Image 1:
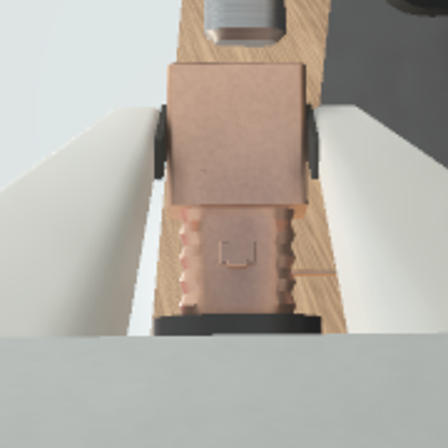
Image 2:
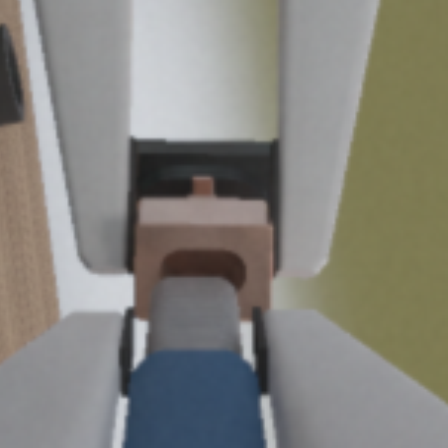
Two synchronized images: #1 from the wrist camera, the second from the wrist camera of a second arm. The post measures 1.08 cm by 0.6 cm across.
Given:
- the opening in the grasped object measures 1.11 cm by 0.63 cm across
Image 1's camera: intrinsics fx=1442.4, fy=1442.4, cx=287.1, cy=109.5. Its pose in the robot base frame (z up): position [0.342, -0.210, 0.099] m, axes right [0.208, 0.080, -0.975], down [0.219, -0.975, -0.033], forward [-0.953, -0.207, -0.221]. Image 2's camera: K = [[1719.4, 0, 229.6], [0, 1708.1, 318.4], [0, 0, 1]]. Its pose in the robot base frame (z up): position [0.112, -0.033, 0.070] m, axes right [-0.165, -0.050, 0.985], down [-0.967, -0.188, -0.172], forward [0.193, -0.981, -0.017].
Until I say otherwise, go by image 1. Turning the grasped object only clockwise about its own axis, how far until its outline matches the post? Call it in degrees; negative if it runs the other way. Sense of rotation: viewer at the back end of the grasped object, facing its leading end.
+1
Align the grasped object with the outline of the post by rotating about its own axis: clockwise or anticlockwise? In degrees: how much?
clockwise, 1 deg
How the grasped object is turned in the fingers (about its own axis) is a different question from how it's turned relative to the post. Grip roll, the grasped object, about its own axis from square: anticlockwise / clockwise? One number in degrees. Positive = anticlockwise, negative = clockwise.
0
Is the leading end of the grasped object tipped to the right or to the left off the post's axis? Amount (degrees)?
0 deg
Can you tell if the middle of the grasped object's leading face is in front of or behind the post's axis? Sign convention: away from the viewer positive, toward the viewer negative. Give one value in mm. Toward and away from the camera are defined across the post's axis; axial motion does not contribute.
-2.1
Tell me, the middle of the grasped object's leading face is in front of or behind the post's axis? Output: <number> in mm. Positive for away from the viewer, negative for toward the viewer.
-2.1
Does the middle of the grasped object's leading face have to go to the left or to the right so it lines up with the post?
right
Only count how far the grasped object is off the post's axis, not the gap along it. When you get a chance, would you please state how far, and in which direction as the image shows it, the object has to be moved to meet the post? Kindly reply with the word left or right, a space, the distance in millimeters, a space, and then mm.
right 1.2 mm
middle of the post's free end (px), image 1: (245, 43)
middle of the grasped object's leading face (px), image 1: (236, 74)
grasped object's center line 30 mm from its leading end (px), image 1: (237, 305)
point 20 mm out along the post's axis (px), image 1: (246, 192)
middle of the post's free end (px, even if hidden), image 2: (193, 298)
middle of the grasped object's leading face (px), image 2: (202, 273)
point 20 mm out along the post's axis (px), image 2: (193, 264)
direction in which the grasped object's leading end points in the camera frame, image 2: [0.02, 0.24, -0.97]
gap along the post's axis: 4.7 mm
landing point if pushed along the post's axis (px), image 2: (203, 281)
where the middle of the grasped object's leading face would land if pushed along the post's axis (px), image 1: (236, 39)
